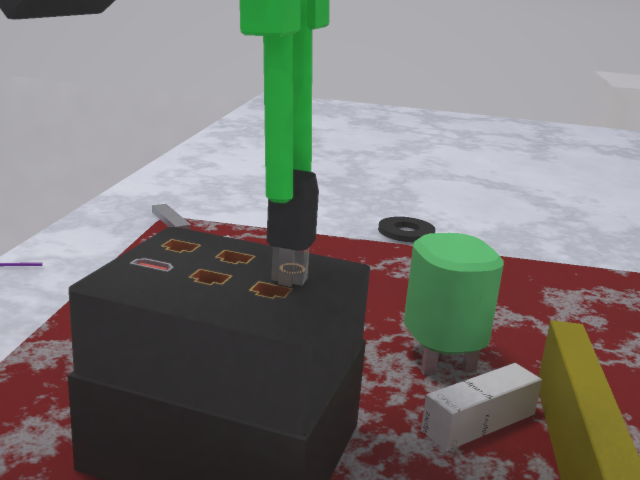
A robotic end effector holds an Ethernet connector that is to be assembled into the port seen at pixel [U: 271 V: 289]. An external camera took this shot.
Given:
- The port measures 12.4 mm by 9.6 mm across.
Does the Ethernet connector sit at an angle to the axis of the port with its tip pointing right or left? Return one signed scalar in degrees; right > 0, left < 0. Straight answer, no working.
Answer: 0
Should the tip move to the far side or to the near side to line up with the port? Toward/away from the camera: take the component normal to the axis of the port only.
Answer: Near side
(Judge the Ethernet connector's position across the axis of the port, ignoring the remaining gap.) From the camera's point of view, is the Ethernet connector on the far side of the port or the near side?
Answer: The far side
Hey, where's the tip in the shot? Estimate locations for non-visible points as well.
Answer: (289, 279)
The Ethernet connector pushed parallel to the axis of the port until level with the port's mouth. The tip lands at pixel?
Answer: (289, 283)
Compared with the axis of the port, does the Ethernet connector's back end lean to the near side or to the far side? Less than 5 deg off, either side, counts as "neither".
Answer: neither
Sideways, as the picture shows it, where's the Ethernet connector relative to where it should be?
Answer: Too far right
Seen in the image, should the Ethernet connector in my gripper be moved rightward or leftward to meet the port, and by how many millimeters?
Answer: Leftward, 6 mm
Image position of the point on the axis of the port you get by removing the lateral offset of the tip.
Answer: (271, 285)
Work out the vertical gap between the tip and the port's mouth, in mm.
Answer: 2 mm
